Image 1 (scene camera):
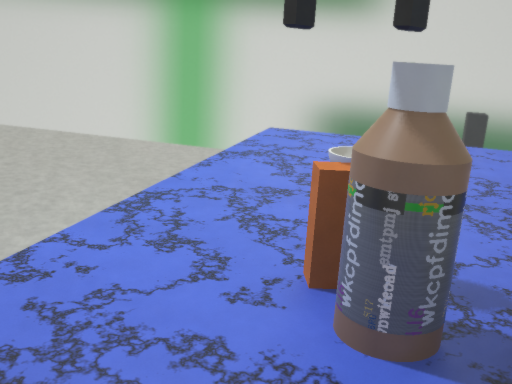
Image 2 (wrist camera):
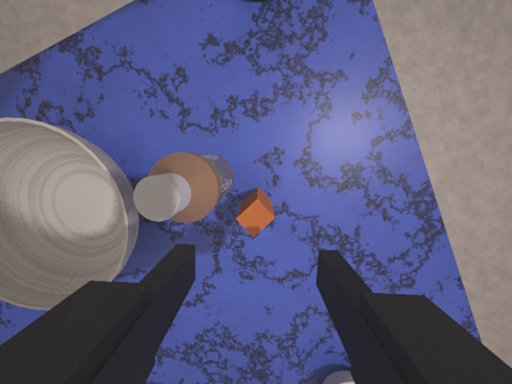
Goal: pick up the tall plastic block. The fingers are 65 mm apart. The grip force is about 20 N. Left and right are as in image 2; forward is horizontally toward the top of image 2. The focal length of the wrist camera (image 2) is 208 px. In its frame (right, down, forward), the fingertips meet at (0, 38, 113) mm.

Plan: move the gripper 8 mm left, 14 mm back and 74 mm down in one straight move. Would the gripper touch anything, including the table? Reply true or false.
false

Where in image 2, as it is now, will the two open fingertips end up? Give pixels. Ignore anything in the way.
(213, 235) and (285, 238)
